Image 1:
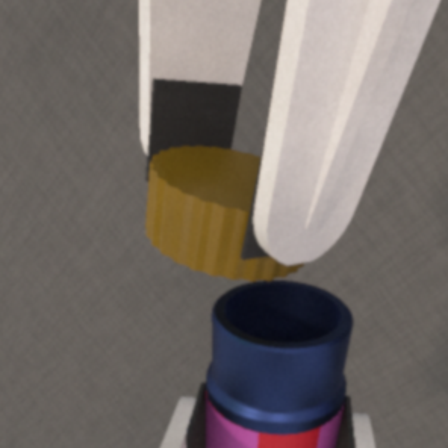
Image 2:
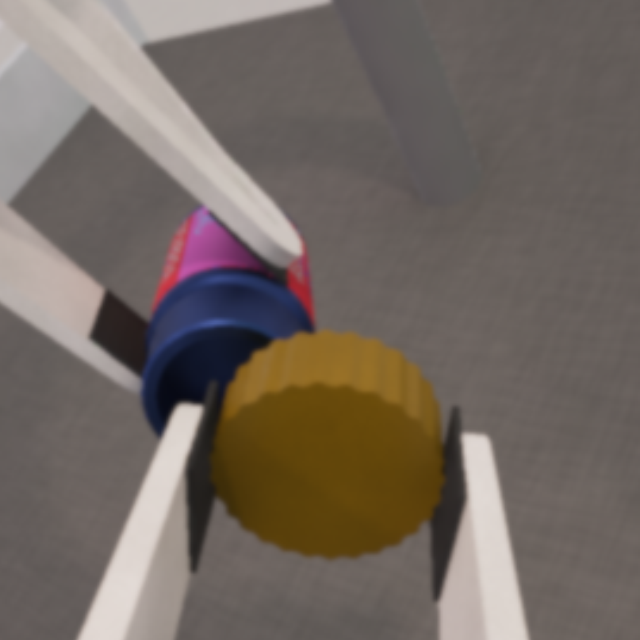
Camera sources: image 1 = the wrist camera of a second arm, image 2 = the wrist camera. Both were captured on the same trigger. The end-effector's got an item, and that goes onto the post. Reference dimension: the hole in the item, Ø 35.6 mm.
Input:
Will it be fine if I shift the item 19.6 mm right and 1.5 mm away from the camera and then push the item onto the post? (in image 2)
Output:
Not yet. That move goes the wrong way. Tilt the item's rear end 7° right and 6° toward the camera, pivoting on its leading end. Shift the item 19.6 mm left and 1.5 mm away from the camera. Then push it straight on.
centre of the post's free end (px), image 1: (282, 310)
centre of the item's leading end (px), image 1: (227, 239)
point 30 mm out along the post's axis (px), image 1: (295, 179)
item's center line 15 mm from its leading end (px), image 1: (239, 177)
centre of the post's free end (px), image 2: (227, 400)
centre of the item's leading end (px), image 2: (331, 423)
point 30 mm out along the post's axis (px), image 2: (219, 494)
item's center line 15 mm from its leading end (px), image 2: (325, 478)
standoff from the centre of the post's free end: 11.4 mm
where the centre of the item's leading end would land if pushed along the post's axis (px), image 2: (327, 392)
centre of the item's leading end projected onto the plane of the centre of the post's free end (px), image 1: (226, 282)

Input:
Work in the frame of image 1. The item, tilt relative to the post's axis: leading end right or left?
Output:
left

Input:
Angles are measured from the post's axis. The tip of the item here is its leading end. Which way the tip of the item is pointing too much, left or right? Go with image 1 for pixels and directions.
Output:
It points too much to the left.

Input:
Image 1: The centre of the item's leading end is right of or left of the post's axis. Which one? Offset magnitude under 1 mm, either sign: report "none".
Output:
left

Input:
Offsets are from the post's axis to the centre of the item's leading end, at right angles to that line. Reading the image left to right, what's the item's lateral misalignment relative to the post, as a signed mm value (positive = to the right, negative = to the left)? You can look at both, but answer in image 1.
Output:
-14.2 mm
